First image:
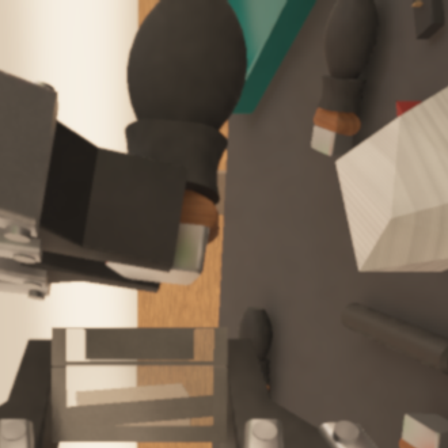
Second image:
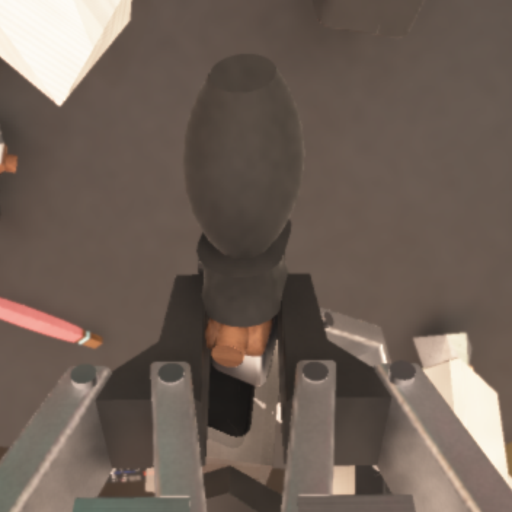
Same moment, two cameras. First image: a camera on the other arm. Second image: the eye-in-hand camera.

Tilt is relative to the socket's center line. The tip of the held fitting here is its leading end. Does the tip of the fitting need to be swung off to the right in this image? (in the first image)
Yes.
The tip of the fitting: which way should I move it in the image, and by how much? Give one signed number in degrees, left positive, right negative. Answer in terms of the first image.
-9°
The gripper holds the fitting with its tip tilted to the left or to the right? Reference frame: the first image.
The tip is tilted to the left.
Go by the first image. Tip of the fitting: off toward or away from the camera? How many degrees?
Toward, 9°
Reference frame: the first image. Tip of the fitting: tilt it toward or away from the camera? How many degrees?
Away, 9°
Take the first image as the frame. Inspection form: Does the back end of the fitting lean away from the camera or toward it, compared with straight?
The back end leans 9° away from the camera.
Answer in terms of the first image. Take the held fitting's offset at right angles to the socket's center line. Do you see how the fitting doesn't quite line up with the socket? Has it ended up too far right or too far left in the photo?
It's ended up too far right.
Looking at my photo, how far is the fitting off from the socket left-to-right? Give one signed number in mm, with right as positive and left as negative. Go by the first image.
+3 mm
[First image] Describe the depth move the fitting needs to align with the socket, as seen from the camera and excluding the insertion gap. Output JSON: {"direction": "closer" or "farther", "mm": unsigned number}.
{"direction": "farther", "mm": 4}
